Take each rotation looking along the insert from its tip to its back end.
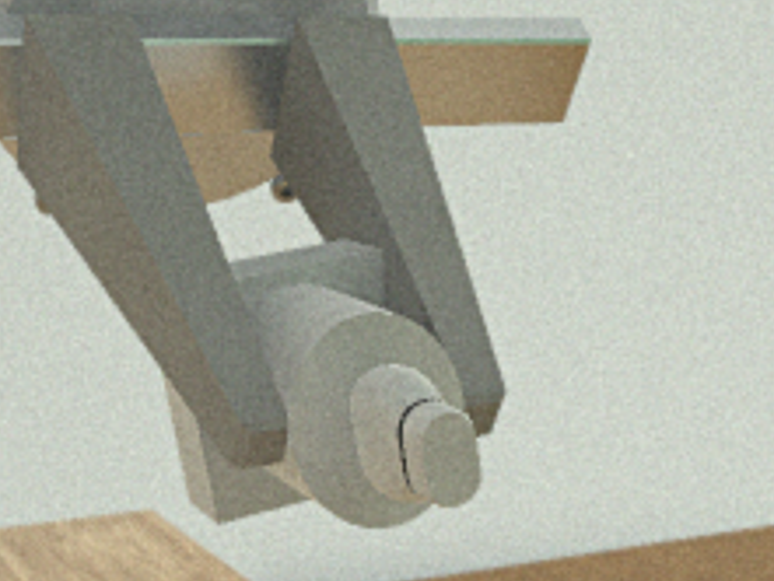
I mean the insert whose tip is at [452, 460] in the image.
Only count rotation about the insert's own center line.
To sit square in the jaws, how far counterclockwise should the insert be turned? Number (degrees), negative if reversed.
-7
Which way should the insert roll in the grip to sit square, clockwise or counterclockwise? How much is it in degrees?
7° clockwise
